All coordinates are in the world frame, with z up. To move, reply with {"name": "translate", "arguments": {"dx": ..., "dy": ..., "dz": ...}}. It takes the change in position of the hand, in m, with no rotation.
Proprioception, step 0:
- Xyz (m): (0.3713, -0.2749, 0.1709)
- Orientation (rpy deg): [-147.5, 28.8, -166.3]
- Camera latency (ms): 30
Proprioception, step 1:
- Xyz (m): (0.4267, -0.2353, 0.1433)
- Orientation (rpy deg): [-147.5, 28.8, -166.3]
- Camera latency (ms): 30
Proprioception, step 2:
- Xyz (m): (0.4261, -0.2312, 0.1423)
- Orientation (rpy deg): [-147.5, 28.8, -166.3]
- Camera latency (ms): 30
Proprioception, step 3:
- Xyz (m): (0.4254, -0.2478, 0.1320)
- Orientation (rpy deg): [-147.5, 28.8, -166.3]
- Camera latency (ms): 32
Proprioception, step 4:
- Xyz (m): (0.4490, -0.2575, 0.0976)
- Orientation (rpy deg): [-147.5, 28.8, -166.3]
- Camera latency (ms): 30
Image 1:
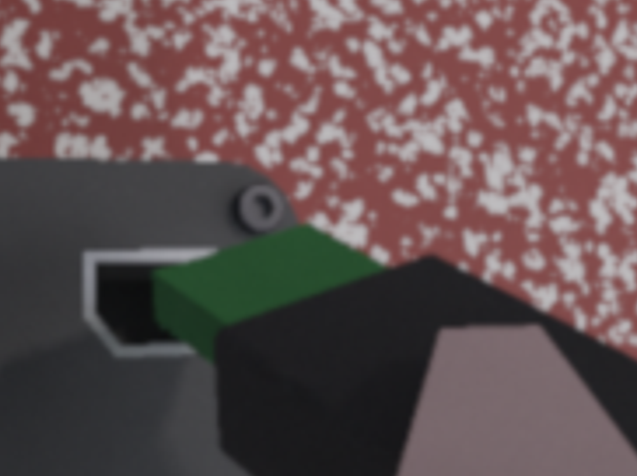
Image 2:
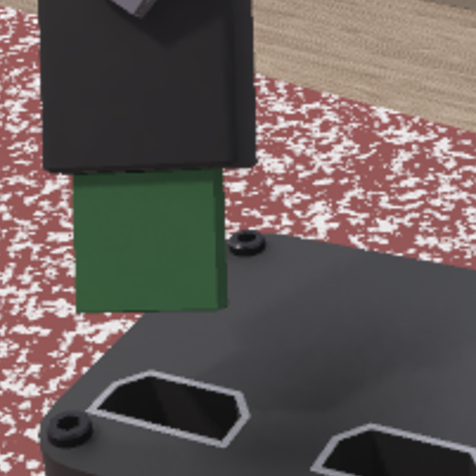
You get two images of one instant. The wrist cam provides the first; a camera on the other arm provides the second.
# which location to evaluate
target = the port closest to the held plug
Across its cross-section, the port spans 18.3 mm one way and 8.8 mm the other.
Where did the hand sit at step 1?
(0.4267, -0.2353, 0.1433)
